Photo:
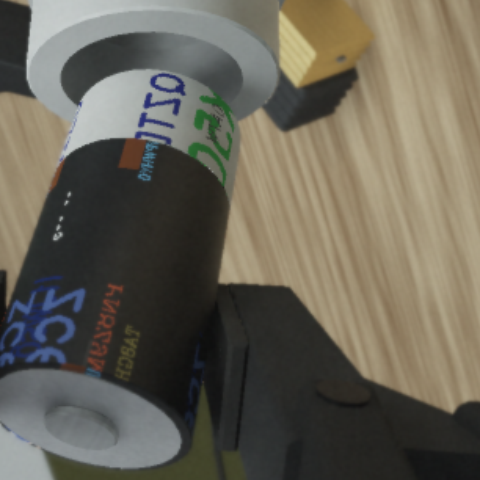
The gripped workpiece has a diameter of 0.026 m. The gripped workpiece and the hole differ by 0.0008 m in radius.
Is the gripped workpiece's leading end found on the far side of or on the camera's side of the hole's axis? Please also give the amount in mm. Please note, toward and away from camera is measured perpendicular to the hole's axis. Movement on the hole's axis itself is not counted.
Far side, 5.1 mm

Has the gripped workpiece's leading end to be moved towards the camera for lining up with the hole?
Yes

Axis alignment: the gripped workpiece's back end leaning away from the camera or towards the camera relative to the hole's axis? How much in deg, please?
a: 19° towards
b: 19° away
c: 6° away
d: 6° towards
a

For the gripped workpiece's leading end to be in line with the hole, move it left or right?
Left

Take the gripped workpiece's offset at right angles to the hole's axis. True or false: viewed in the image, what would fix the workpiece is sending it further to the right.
False

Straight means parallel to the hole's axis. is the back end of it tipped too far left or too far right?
left
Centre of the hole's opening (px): (150, 83)
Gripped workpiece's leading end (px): (156, 133)
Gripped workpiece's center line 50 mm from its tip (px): (82, 423)
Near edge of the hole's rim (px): (151, 31)
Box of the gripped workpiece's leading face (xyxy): [75, 67, 241, 190]
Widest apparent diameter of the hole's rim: 183 px
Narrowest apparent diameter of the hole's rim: 94 px
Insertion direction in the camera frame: [0.08, -0.94, 0.33]
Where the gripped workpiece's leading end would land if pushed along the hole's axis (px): (157, 100)
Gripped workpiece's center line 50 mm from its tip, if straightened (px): (143, 465)
